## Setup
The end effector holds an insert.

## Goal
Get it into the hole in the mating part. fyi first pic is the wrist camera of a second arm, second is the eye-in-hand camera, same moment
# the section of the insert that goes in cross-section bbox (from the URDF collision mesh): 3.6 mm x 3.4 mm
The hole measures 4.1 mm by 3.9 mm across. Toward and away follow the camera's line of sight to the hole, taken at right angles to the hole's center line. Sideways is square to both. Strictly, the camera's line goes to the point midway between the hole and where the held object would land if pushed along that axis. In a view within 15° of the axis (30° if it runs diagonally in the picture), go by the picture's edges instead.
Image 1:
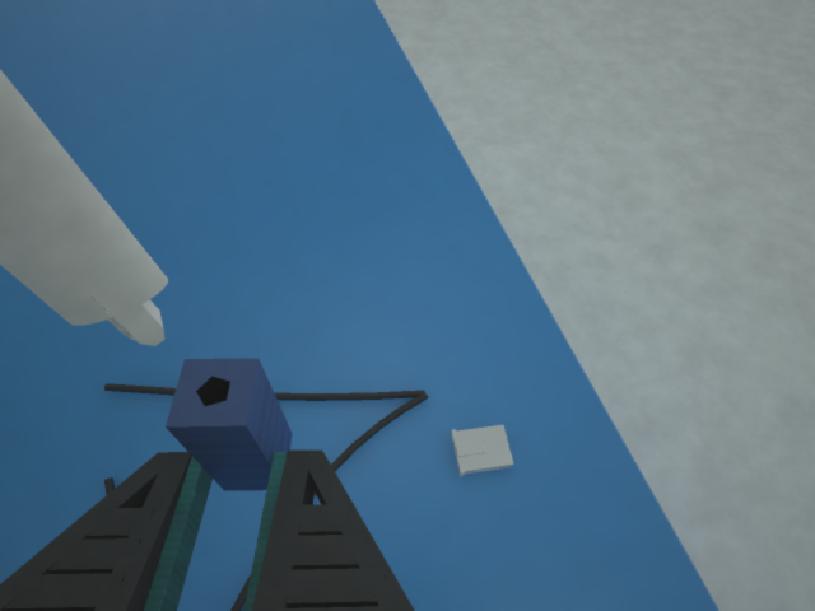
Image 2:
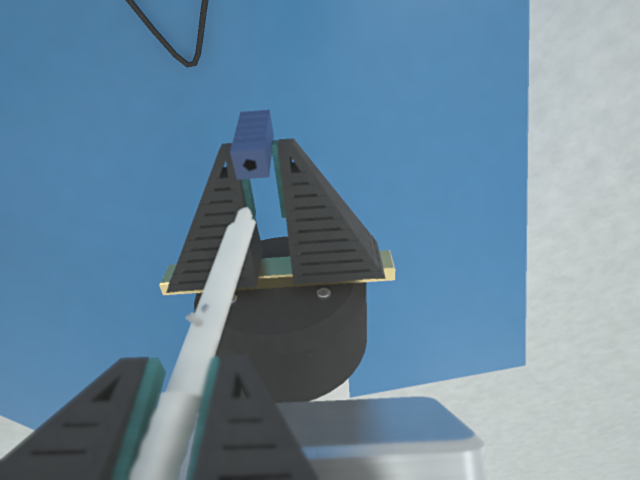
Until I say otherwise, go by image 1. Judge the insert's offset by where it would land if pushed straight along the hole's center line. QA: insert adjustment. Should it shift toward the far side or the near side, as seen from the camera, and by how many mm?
Far side, 2 mm
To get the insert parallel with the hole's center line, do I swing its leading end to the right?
no
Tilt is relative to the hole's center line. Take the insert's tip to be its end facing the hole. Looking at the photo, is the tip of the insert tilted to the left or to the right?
To the right.
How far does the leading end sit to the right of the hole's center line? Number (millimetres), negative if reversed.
-2
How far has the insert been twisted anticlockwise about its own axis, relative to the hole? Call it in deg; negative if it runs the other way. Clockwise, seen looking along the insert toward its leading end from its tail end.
24
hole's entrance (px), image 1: (214, 391)
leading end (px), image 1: (156, 338)
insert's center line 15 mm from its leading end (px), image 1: (43, 222)
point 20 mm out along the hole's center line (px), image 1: (146, 286)
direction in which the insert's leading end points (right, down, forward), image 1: [0.12, 0.58, 0.81]
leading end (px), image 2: (246, 209)
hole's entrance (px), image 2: (250, 165)
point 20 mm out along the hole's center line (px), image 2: (241, 210)
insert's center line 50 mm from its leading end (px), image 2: (179, 404)
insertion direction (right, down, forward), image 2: [-0.03, -0.69, 0.73]
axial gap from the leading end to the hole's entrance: 16 mm
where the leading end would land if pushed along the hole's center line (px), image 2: (252, 173)
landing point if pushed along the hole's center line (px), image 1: (210, 413)
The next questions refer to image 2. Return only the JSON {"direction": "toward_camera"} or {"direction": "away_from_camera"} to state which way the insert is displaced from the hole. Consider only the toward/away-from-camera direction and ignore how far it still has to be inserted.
{"direction": "away_from_camera"}
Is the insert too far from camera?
Yes
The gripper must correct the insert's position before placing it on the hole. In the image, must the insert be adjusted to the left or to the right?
To the left
